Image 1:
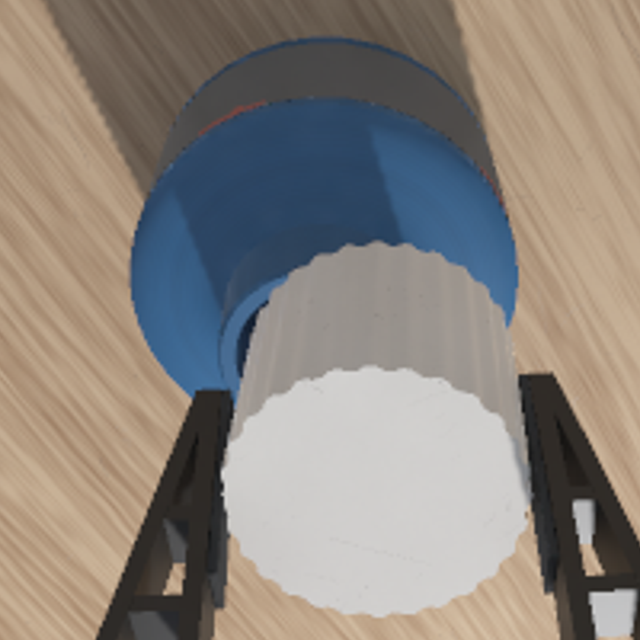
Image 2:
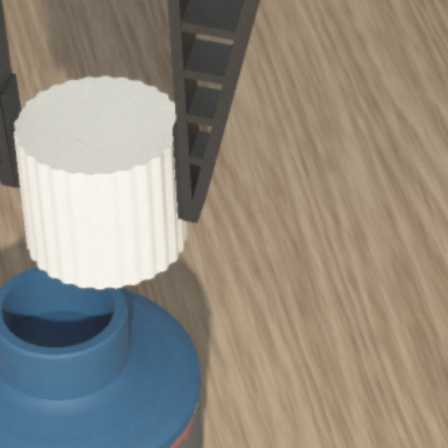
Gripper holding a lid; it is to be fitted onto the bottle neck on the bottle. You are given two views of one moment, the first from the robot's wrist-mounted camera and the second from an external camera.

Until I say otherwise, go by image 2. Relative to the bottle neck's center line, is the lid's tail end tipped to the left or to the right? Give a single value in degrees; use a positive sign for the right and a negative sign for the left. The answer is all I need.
-1

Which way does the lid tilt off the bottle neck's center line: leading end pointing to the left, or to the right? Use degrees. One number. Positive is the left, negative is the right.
-1

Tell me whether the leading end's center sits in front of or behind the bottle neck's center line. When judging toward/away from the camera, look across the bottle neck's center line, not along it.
behind

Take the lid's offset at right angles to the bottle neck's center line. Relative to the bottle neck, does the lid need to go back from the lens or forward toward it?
Forward toward the lens, 5.6 mm.

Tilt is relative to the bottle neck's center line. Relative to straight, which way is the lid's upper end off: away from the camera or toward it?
Its upper end is off away from the camera.

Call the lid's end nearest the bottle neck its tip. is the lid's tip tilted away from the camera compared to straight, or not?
no
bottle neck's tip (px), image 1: [320, 359]
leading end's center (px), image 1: [381, 361]
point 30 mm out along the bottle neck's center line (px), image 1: [315, 480]
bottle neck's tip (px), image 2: [58, 307]
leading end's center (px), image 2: [107, 236]
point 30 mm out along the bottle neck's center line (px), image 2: [50, 210]
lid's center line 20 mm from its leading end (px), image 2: [101, 167]
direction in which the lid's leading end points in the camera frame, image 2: [-0.01, 0.75, 0.66]
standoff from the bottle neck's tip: 16.2 mm
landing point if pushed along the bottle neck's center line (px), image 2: [109, 287]
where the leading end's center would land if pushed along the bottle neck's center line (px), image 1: [379, 303]

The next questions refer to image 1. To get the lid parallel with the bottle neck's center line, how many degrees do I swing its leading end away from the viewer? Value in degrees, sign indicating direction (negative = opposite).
-2

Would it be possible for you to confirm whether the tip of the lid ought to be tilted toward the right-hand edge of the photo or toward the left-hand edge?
It ought to be tilted toward the left-hand edge.
